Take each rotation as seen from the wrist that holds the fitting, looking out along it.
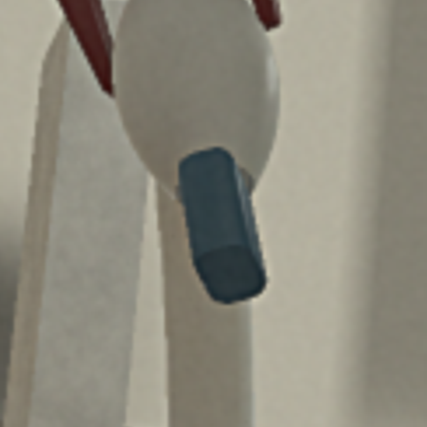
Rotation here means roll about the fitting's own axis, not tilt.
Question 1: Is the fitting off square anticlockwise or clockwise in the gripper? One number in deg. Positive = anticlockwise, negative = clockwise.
8
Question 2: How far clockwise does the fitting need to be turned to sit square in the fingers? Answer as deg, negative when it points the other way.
8
